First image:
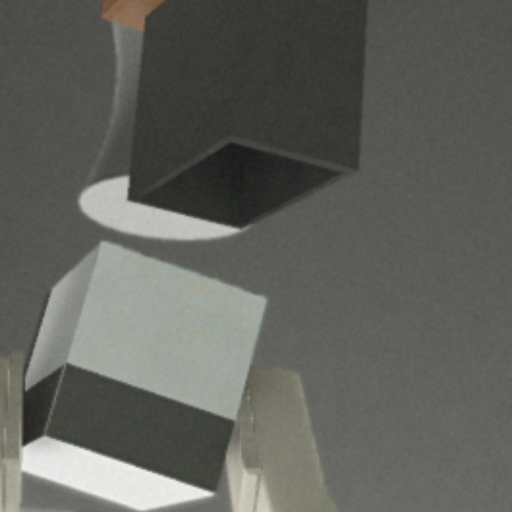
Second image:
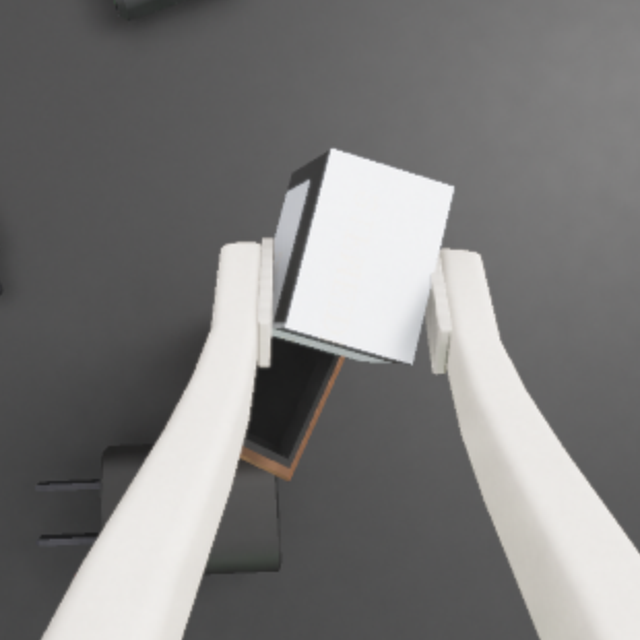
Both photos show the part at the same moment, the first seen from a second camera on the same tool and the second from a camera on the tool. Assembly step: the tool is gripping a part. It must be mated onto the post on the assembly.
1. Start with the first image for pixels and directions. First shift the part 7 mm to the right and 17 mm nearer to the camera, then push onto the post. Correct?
Not yet. Swing the part's rear end 9.9° to the right, pivoting on its leading end. Roll it 9.8° clockwise, as seen from its rear end. Then make that move, and guide it straight on.

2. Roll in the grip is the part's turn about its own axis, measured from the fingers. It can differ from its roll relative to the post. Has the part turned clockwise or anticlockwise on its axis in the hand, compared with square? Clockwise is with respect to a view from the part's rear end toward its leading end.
Clockwise

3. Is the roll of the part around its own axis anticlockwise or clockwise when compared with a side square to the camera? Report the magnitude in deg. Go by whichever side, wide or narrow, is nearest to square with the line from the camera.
Clockwise, 13.0°
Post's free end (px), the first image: (236, 186)
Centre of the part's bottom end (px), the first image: (149, 293)
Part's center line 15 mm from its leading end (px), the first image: (109, 435)
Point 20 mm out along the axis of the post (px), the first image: (219, 406)
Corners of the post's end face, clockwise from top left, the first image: (126, 200), (229, 135), (359, 170), (241, 229)
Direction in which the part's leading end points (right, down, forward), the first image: [0.30, -0.92, 0.24]
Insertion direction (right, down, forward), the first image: [0.14, -0.95, 0.27]
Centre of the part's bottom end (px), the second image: (326, 266)
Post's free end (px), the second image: (277, 389)
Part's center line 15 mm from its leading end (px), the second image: (360, 258)
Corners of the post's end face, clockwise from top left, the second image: (266, 312), (343, 348), (289, 469), (211, 431)
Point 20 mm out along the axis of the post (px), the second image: (289, 396)
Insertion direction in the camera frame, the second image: [0.01, 0.14, 0.99]
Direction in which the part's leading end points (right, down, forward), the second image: [-0.16, 0.13, 0.98]
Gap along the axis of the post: 5 mm
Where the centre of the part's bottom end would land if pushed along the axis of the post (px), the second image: (321, 269)
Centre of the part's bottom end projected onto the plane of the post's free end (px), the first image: (153, 243)

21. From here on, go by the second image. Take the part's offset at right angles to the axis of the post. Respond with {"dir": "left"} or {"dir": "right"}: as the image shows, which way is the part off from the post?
{"dir": "right"}

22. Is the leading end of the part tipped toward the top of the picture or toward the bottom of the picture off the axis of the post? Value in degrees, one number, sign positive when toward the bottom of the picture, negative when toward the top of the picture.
-0.2
